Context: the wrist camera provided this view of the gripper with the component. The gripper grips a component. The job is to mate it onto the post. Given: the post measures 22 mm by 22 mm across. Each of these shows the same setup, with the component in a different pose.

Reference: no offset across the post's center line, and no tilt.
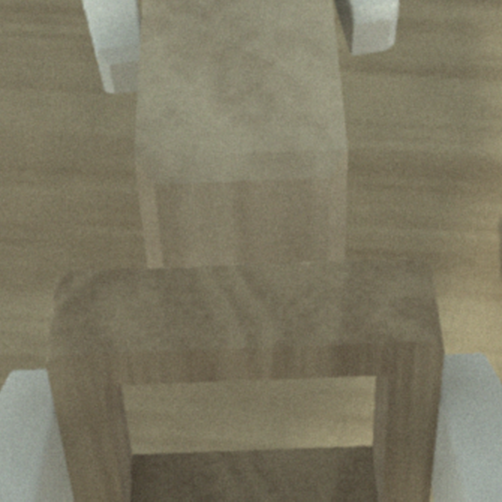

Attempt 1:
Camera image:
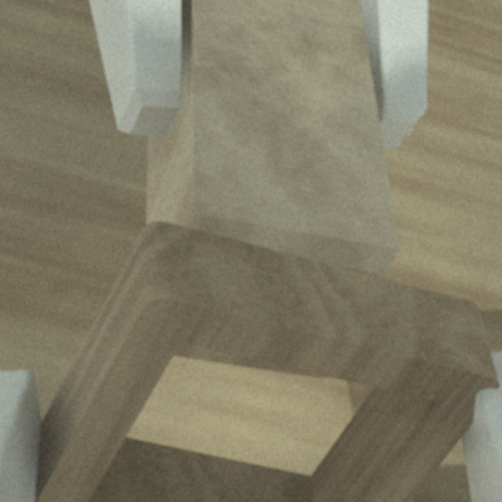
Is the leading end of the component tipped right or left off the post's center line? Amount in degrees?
Left, 2°

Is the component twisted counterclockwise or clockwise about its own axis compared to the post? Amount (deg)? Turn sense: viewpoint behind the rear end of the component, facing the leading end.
Clockwise, 7°

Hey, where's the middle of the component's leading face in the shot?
(249, 377)

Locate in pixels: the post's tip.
(268, 314)

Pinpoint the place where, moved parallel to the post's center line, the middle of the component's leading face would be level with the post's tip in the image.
(245, 288)

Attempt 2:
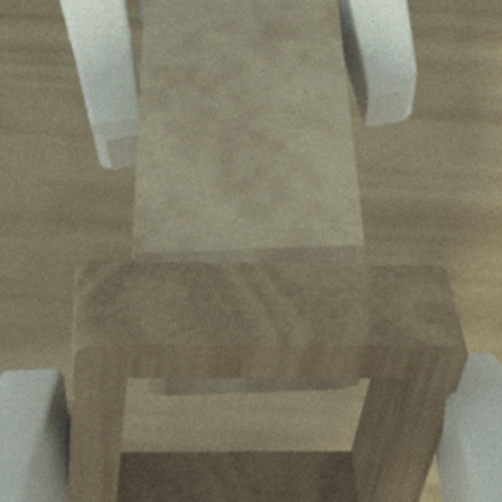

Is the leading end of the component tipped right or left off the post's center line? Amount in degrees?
Left, 3°

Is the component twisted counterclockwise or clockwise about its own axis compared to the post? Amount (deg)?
Clockwise, 8°

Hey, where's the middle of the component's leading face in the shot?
(246, 377)

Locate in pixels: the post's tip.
(251, 338)

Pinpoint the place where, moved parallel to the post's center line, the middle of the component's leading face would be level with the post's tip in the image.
(245, 349)

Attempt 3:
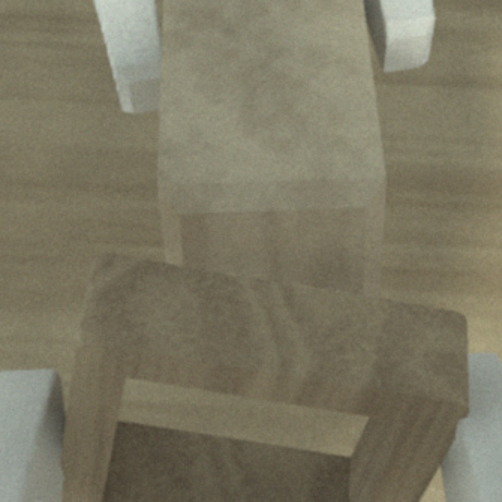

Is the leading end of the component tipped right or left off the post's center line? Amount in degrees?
Right, 6°

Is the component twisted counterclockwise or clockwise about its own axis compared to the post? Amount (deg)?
Clockwise, 11°

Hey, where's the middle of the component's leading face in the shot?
(253, 377)

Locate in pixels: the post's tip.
(274, 271)

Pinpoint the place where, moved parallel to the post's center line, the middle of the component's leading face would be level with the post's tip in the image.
(251, 302)

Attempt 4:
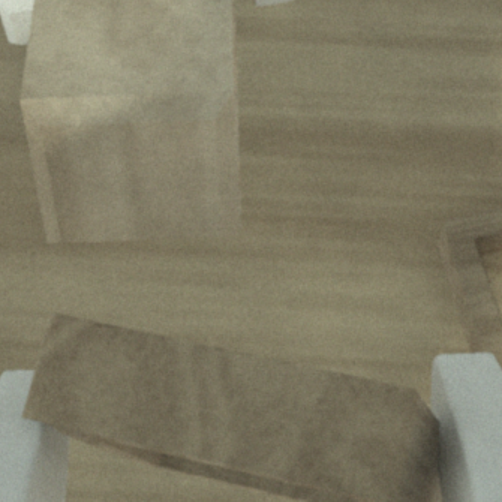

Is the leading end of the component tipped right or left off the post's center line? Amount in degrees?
Right, 14°

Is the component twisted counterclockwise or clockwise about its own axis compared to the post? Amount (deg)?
Counterclockwise, 8°

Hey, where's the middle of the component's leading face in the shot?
(266, 381)

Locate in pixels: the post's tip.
(135, 183)

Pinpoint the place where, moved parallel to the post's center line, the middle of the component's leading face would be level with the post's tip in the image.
(260, 207)
